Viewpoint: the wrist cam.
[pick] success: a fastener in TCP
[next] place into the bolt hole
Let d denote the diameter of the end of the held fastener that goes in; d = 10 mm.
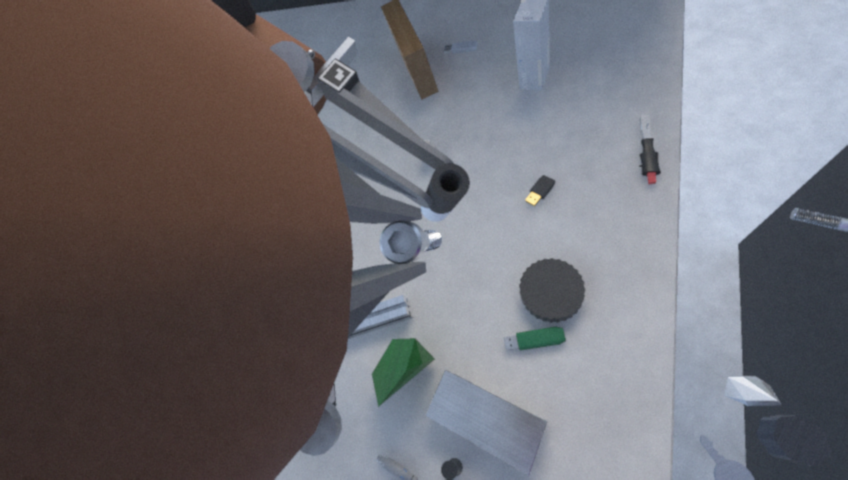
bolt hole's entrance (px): (450, 181)
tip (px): (432, 240)
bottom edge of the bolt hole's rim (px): (450, 192)
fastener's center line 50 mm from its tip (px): (404, 242)
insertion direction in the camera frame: [-0.11, 0.13, 0.99]
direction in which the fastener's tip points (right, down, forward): [0.21, 0.00, 0.98]
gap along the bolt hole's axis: 4 mm
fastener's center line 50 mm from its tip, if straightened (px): (448, 223)
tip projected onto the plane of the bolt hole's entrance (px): (431, 241)
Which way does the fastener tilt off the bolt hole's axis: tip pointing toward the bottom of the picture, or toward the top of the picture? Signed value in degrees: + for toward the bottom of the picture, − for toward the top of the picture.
-8
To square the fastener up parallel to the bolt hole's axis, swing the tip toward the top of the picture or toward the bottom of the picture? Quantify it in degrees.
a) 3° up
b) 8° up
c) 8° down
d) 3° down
c
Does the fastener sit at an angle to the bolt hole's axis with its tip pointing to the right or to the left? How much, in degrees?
right, 18°
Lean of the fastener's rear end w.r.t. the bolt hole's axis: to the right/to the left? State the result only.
left
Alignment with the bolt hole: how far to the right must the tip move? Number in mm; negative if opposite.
10
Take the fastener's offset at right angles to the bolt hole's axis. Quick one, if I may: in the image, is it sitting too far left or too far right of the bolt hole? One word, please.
left
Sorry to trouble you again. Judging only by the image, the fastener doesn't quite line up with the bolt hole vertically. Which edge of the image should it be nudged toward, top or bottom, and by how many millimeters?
Top, 31 mm
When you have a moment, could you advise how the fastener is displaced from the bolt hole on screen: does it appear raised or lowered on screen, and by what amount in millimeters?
Lowered, 31 mm
